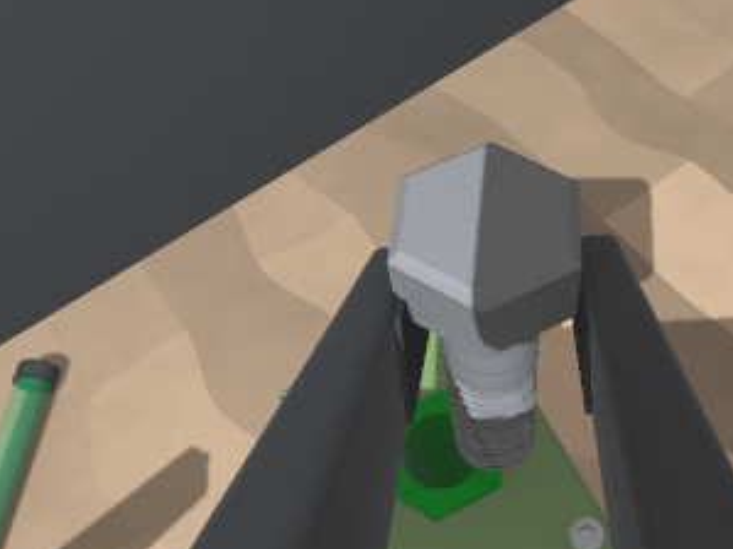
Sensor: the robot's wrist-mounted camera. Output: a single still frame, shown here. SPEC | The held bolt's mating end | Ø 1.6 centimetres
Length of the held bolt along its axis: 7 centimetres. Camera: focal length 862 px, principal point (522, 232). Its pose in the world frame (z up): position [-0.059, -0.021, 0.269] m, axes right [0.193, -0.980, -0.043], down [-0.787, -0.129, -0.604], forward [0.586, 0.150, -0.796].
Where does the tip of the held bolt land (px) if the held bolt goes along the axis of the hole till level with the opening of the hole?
(495, 445)
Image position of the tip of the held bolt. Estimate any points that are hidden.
(494, 435)
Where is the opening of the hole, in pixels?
(441, 449)
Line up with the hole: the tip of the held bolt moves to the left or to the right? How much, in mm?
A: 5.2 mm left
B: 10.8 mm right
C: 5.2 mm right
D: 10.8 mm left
D
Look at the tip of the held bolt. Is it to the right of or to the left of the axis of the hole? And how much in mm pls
Right, 10.8 mm
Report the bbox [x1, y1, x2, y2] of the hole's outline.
[401, 412, 481, 488]
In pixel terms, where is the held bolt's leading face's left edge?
(458, 443)
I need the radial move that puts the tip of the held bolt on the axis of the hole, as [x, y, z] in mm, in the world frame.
[-2.9, 10.6, 0.0]
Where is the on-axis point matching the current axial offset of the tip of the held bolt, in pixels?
(438, 440)
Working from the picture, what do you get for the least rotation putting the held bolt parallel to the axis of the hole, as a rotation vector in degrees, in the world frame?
[-3, -1, 0]
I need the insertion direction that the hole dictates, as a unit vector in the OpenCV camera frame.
[0.04, 0.60, 0.80]
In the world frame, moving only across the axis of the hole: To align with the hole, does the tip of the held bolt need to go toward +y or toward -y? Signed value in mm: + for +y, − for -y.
10.6
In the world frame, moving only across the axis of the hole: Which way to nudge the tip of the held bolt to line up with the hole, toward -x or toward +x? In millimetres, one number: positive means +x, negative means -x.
-2.9
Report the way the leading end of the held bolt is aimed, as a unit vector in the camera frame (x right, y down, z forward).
[-0.01, 0.60, 0.80]
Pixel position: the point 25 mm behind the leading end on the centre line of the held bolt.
(492, 375)
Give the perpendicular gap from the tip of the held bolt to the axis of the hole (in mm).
11.0 mm
